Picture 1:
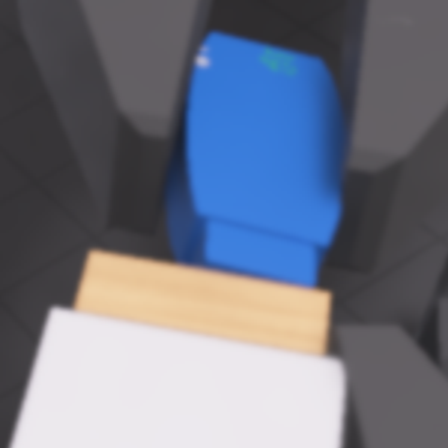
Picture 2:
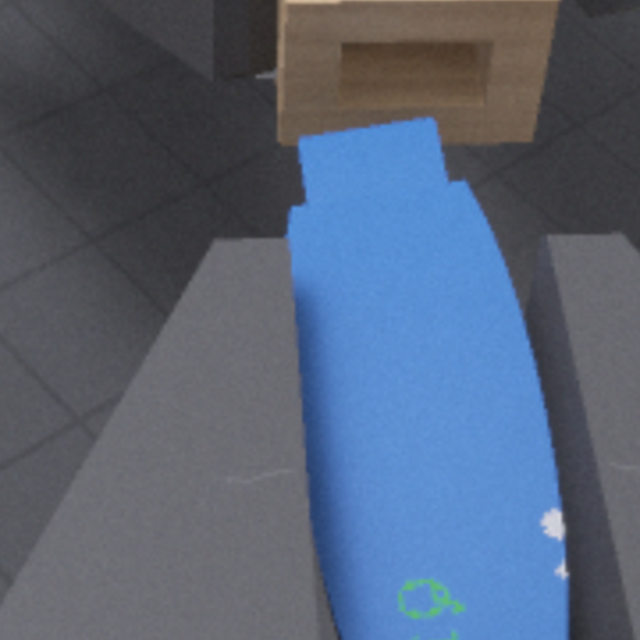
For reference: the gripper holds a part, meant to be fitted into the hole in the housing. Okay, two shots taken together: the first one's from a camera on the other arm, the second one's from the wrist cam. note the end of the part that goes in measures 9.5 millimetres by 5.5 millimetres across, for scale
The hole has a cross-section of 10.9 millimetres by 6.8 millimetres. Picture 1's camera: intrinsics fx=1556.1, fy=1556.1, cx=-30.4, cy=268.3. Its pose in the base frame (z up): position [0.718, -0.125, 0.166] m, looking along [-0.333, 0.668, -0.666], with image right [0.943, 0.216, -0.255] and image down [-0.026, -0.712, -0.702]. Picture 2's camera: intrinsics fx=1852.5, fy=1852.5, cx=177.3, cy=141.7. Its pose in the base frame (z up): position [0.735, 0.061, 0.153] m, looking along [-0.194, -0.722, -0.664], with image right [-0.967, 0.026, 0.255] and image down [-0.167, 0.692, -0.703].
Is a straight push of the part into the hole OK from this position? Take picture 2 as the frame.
Not yet. Tilt the part's rear end 3.2 deg left and 6.2 deg toward the camera, pivoting on its leading end. Twist it 8.3 deg clockwise, as seen from its rear end. Shift the part 4 mm right. Then push it straight in.
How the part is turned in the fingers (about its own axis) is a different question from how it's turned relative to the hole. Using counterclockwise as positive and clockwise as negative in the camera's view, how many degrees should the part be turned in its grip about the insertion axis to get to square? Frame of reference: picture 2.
-8.1°
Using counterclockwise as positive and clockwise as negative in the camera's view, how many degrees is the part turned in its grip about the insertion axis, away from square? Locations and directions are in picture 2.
+8.1°
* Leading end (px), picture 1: (250, 296)
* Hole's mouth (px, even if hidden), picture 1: (197, 338)
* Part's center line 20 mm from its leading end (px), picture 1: (254, 169)
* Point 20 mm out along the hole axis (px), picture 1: (225, 187)
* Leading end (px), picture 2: (368, 149)
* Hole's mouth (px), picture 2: (414, 75)
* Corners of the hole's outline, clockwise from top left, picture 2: (341, 42), (494, 40), (483, 106), (336, 108)
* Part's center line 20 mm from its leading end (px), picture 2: (412, 399)
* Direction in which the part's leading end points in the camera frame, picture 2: [-0.08, -0.80, 0.60]
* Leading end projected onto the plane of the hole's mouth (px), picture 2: (361, 81)
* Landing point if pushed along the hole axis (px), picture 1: (242, 351)
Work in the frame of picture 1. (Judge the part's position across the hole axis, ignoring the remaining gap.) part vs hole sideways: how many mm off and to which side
4 mm, right
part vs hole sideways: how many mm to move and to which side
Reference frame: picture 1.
4 mm, left
